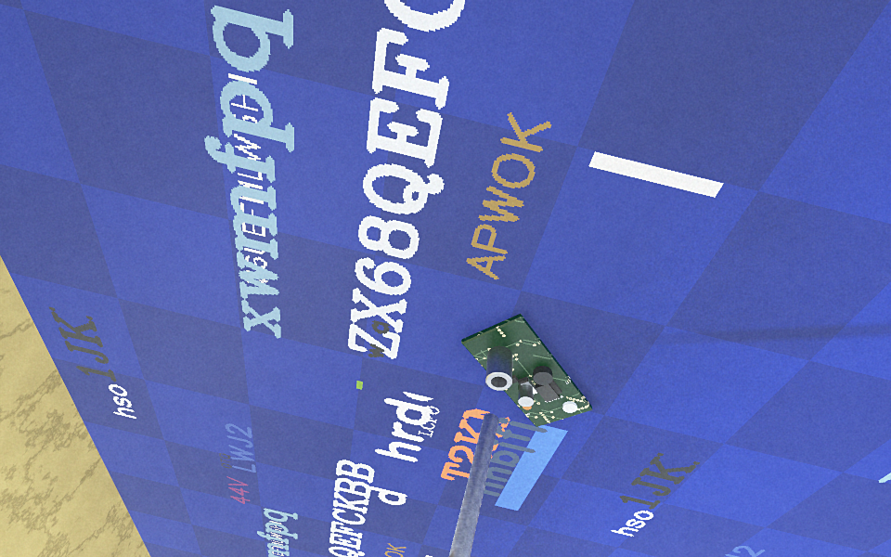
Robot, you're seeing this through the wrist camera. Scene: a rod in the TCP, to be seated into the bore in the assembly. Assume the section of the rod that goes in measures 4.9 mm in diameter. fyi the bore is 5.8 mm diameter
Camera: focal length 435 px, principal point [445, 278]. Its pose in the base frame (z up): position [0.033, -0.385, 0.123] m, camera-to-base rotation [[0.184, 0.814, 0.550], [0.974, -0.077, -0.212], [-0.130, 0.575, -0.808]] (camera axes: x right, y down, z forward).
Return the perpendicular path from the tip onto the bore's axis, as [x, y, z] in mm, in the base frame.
[3.1, 1.5, 0.0]
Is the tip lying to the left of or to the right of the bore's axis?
Left
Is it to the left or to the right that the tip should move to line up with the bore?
Right
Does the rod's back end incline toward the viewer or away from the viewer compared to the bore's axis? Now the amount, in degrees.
2° toward
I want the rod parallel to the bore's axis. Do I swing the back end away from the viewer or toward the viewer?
Away
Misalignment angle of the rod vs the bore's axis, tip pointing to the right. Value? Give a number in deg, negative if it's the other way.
8
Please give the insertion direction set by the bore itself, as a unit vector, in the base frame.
[0.00, 0.00, -1.00]
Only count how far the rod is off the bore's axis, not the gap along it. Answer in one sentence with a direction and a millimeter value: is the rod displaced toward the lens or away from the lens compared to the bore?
It is displaced 2.9 mm toward the lens.
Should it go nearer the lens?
No
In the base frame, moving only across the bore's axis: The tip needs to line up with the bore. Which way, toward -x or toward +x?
+x
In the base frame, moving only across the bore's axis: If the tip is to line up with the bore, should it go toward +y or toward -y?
+y
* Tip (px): [491, 418]
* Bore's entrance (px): [498, 382]
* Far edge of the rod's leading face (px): [491, 423]
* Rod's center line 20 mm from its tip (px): [478, 475]
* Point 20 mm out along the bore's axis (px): [496, 430]
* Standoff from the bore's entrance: 17.9 mm
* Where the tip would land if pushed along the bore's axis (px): [493, 376]
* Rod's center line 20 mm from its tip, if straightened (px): [488, 477]
